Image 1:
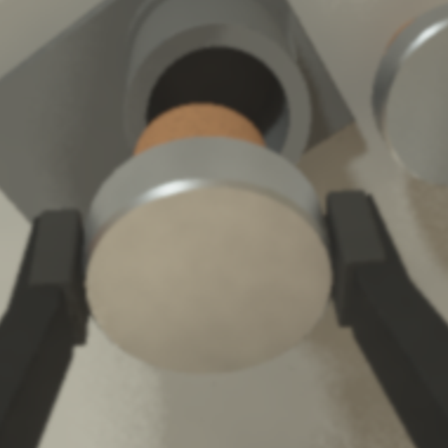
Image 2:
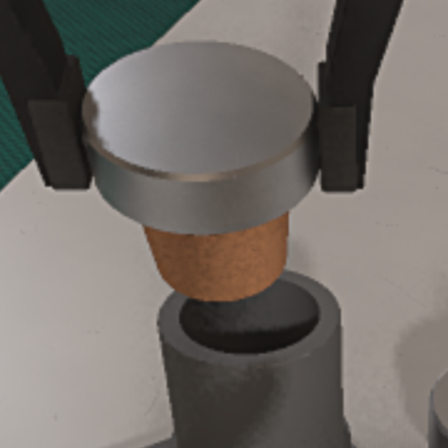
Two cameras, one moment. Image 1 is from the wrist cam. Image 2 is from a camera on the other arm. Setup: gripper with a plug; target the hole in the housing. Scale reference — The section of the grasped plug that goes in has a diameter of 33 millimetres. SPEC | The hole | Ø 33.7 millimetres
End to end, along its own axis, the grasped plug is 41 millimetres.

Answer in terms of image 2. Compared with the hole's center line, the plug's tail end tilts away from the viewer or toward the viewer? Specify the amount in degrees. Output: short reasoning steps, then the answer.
If it were straight, the plug would be seen about 59° from end-on
It's seen about 48° from end-on
Its tail end leans 59 - 48 = 11° toward the viewer, so its leading end points away from the viewer
Final answer: Toward, 11°

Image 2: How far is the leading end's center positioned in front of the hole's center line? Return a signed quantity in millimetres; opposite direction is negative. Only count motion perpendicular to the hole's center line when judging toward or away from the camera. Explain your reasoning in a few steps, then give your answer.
Image 2: leading end at (222, 256), hole at (250, 313)
Image 1: leading end at (201, 166), hole at (218, 121)
Let g be the gap along the axis, d the offset away from image 2's camera, and s the offset to the right in image 2
s ≈ -5.2 mm
In image 2 it looks 13.4 mm out along the axis: 0.83 g + 0.56 d + 0.01 s = 13.4
In image 1 it looks 8.6 mm out along the axis: 0.31 g - 0.95 d - 0.02 s = 8.6
Solving: g = 18.2 mm, d = -3.0 mm
Final answer: 3.0

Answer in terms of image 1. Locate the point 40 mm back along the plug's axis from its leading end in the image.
(209, 288)

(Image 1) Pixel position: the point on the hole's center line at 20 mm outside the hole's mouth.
(222, 152)

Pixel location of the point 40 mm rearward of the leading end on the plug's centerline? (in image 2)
(200, 106)

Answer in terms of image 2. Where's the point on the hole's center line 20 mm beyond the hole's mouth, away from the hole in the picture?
(244, 241)

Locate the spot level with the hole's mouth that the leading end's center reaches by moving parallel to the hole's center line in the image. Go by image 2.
(229, 321)

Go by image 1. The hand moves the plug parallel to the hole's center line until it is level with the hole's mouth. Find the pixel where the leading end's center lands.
(198, 138)
